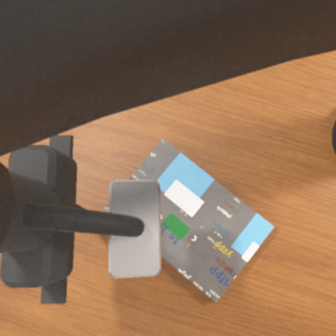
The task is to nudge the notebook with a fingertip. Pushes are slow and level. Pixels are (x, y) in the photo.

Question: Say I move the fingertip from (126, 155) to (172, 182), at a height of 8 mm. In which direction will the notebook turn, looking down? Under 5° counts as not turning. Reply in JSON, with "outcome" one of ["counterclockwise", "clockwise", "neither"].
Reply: {"outcome": "clockwise"}
